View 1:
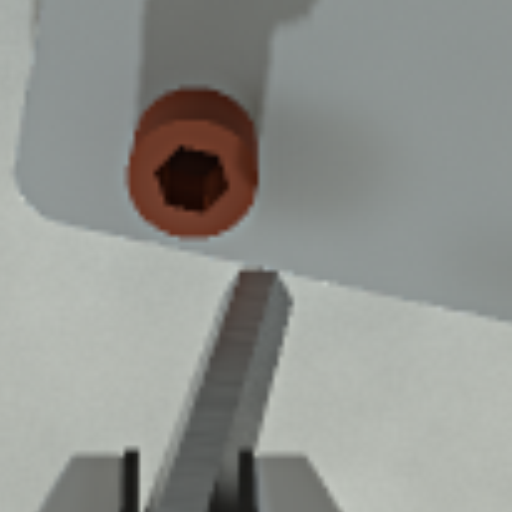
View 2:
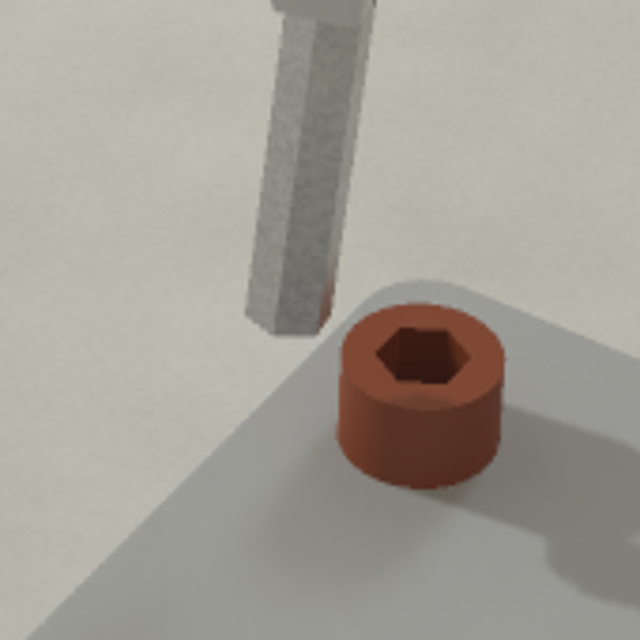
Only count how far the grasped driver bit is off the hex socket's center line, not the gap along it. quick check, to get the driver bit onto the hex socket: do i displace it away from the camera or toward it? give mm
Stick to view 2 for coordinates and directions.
away from the camera, 4.1 mm

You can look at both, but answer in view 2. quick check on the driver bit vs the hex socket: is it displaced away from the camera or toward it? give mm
toward the camera, 4.1 mm

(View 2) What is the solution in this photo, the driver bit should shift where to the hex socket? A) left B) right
B

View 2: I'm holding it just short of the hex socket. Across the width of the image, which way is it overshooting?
To the left.

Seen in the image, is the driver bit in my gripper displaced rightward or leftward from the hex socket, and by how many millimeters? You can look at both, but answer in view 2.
Leftward, 12.0 mm

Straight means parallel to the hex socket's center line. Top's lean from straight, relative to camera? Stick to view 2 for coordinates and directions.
8° away from the camera.

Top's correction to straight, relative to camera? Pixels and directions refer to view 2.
8° toward the camera.

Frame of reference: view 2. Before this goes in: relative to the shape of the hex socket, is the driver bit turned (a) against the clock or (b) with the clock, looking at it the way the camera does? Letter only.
a

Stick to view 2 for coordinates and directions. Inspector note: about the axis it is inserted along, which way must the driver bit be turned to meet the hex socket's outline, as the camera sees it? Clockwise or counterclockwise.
clockwise

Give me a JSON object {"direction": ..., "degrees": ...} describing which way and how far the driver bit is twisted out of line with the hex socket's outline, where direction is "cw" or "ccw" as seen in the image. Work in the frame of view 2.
{"direction": "ccw", "degrees": 13}

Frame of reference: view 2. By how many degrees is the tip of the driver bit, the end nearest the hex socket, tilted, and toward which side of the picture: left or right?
5° to the left
